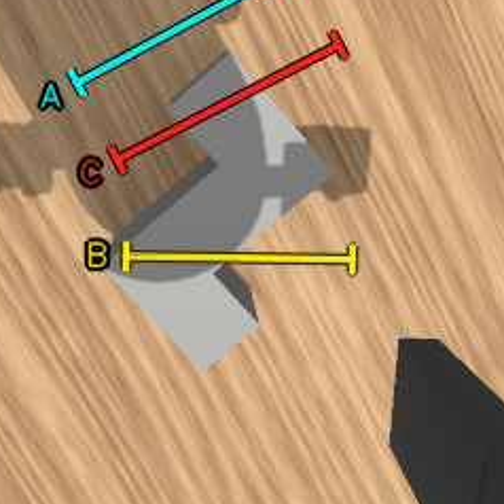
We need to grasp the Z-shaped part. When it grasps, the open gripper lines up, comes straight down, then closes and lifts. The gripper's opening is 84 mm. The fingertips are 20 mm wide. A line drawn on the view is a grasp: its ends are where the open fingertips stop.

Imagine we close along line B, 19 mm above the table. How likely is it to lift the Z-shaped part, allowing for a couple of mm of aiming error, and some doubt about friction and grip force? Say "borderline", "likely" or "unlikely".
unlikely
